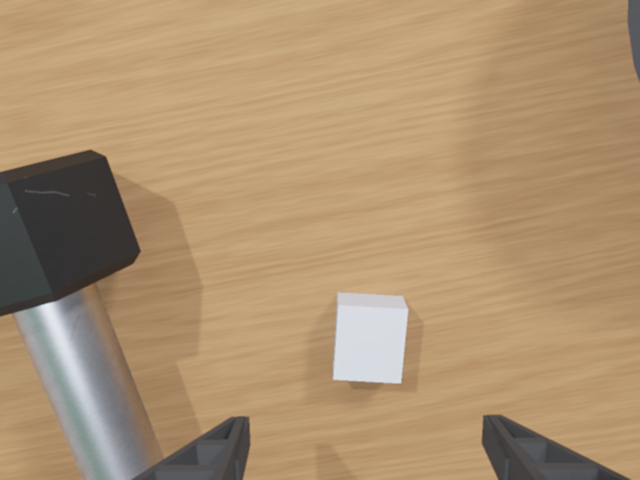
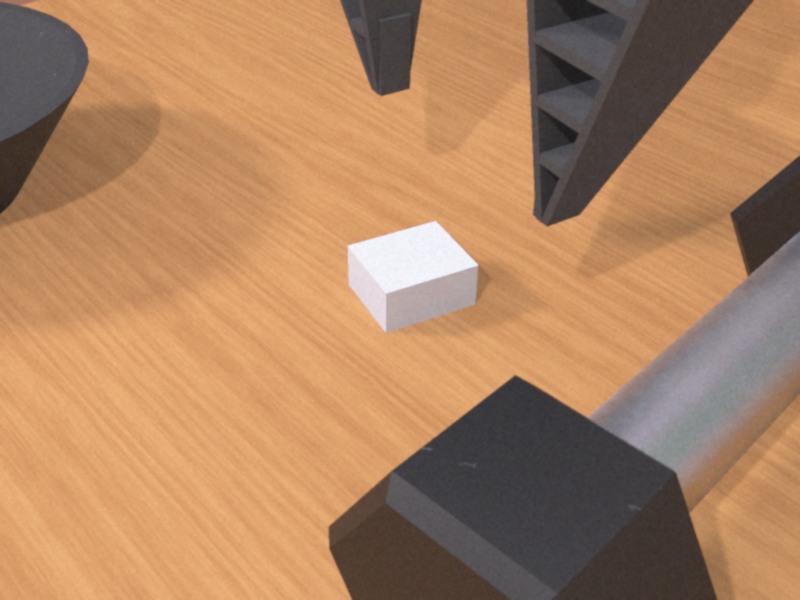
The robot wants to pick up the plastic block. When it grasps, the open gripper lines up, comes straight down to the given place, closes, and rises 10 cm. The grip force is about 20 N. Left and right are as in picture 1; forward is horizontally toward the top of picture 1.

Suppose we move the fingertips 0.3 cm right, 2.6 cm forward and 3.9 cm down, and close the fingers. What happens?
It's held firmly, and lifts cleanly.

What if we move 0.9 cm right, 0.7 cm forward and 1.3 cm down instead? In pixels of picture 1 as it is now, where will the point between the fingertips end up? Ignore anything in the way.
(393, 382)

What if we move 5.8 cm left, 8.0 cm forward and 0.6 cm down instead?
(141, 133)
